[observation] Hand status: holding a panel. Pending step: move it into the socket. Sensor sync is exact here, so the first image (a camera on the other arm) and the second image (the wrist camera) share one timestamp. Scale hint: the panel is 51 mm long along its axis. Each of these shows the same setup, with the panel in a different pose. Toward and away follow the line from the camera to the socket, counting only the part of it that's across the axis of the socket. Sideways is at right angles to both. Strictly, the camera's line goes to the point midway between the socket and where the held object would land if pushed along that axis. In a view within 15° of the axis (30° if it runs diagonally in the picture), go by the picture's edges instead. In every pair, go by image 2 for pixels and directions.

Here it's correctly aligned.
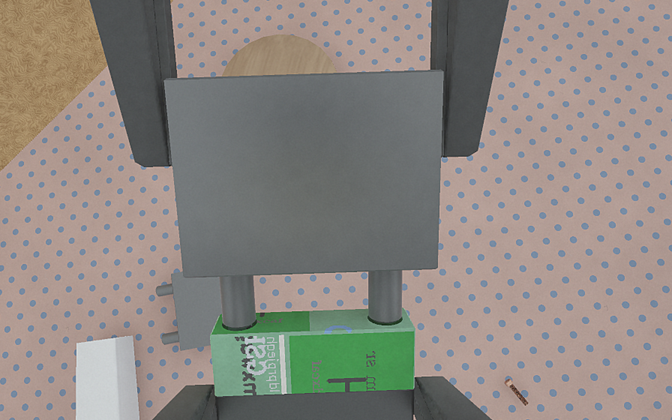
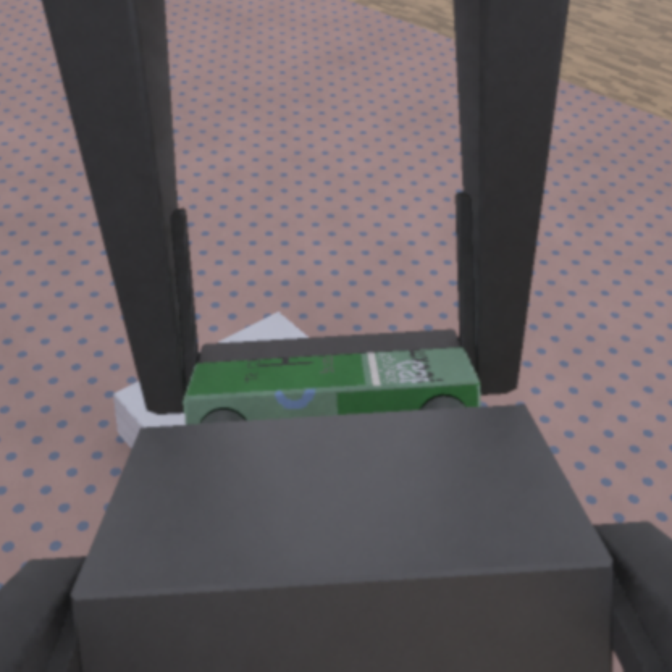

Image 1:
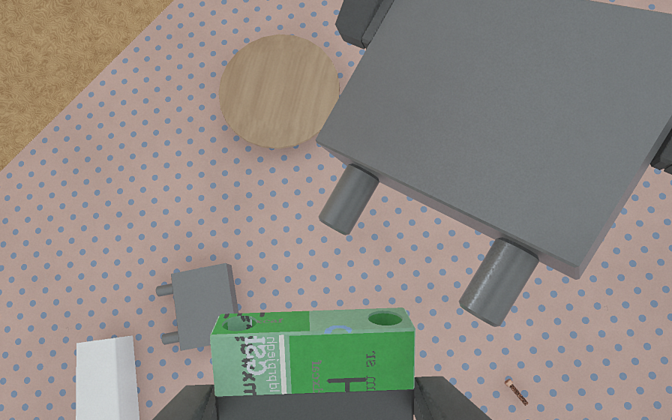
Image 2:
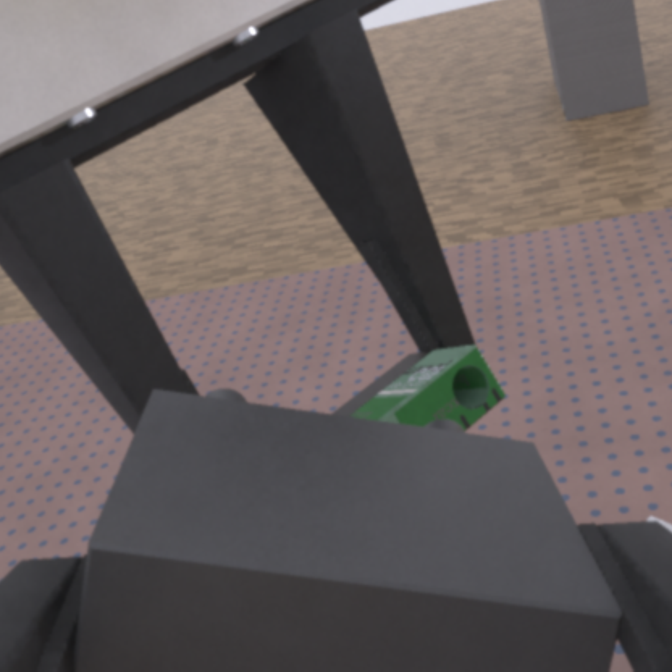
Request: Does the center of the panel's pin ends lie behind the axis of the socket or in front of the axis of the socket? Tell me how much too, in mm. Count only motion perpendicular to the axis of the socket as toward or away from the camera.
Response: in front, 21.0 mm

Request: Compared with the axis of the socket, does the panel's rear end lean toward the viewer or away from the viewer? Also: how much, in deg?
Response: toward, 23°

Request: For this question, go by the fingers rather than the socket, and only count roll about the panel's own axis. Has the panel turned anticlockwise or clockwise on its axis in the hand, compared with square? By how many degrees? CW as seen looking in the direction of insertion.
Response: clockwise, 12°

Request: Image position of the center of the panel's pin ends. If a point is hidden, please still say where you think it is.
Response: (333, 425)

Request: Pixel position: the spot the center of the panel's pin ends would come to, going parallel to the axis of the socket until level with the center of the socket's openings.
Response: (291, 425)

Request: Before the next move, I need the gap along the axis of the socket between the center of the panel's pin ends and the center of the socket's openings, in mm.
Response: 16.4 mm

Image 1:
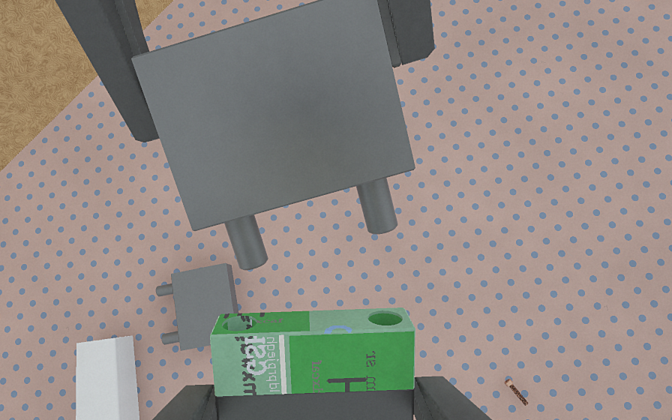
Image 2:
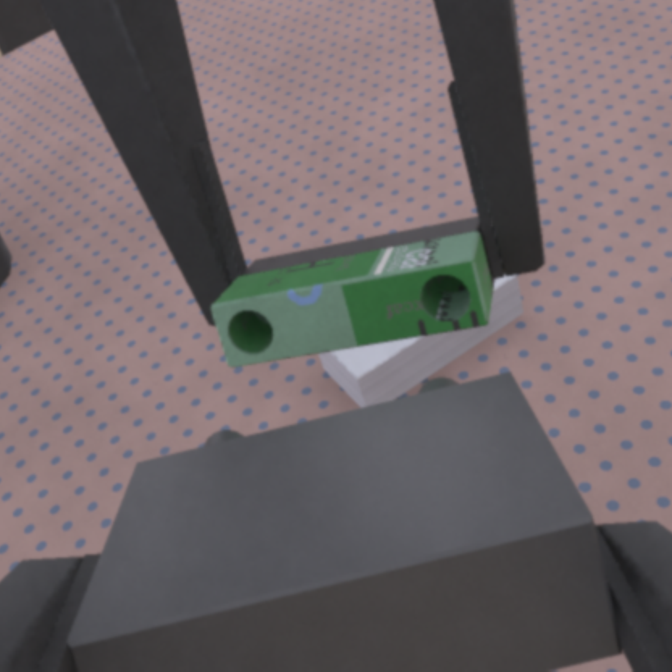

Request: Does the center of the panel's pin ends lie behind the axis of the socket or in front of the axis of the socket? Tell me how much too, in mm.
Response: behind, 10.5 mm

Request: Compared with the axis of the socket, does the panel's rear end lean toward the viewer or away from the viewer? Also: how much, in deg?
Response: toward, 9°

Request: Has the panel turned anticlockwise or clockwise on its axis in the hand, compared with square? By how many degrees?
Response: anticlockwise, 11°

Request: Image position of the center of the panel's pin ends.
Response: (333, 425)

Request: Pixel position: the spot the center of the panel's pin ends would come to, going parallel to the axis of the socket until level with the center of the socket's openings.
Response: (351, 386)

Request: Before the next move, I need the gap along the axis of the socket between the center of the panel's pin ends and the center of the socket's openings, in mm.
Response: 13.3 mm

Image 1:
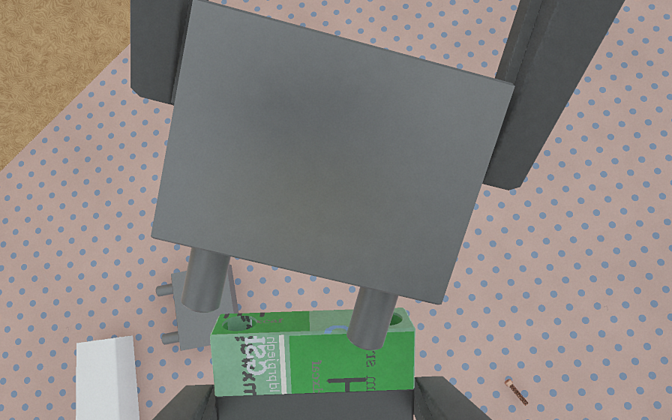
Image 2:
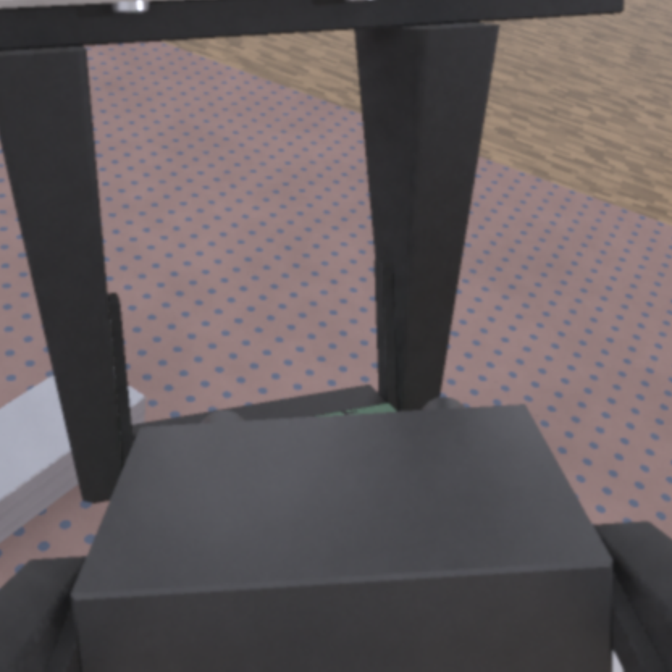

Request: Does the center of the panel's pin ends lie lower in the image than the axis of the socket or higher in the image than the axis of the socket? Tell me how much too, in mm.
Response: higher, 12.8 mm

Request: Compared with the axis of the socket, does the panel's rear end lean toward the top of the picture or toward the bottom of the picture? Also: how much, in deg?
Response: down, 1°

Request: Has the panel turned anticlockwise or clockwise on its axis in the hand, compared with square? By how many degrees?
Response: 0°

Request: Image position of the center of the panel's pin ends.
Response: (333, 425)

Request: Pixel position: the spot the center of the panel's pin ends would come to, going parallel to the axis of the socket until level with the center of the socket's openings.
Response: (323, 411)

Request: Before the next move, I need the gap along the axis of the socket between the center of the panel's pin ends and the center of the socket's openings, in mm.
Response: 5.4 mm

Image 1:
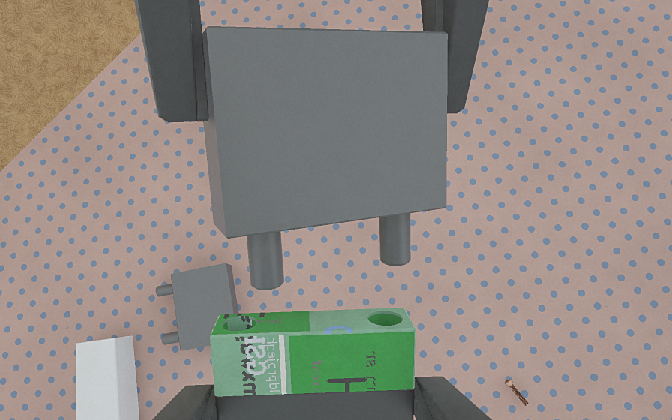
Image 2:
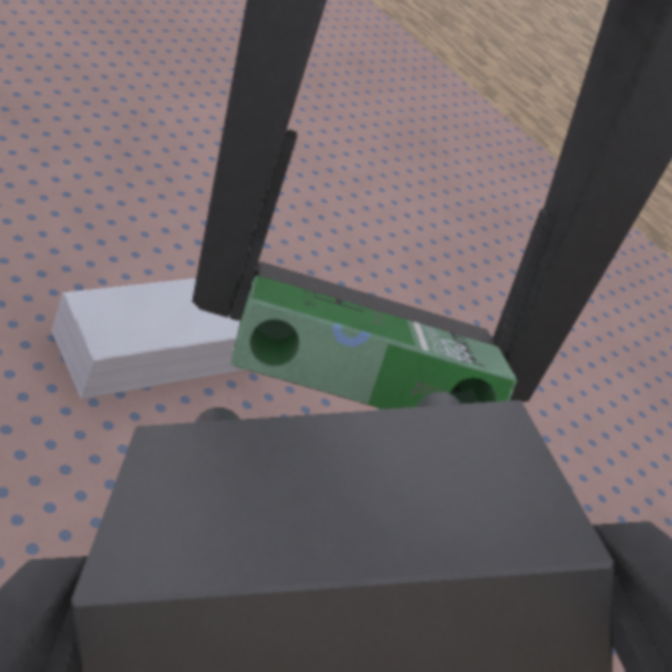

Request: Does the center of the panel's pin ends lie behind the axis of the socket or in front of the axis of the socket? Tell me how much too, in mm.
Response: behind, 3.4 mm

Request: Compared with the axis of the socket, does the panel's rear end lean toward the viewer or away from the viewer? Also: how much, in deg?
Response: away, 1°

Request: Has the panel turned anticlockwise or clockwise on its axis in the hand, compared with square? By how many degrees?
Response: 0°

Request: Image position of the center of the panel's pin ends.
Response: (328, 421)

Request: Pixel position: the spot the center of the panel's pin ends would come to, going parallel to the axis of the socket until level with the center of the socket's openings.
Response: (327, 398)

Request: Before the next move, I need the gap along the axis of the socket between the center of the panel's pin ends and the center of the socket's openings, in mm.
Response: 8.7 mm
